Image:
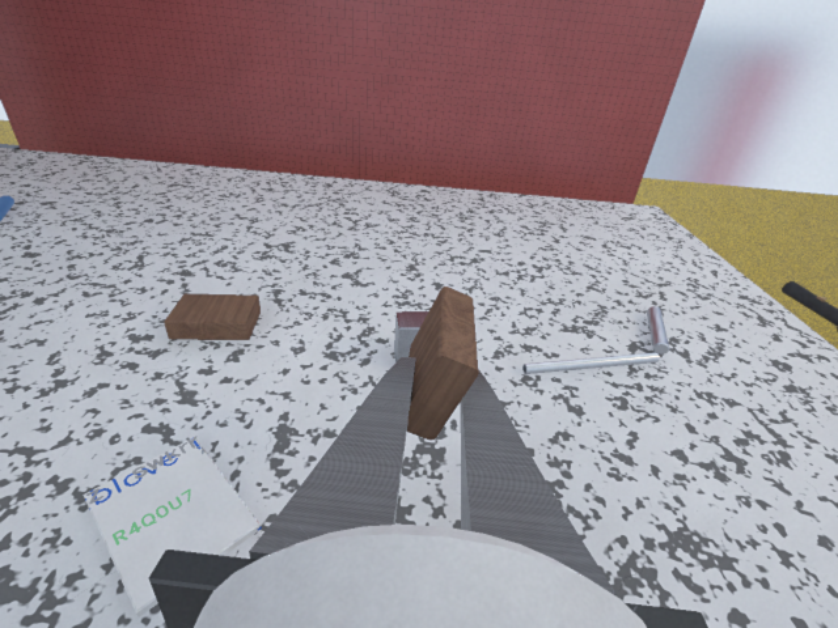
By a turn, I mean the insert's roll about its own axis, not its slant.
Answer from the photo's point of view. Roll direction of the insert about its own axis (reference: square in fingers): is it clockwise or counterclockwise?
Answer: clockwise
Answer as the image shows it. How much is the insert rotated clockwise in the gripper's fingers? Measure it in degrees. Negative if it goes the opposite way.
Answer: 19
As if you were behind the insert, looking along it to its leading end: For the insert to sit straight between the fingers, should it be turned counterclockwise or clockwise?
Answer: counterclockwise
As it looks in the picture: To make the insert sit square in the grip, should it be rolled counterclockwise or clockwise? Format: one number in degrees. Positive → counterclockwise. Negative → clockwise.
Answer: 19
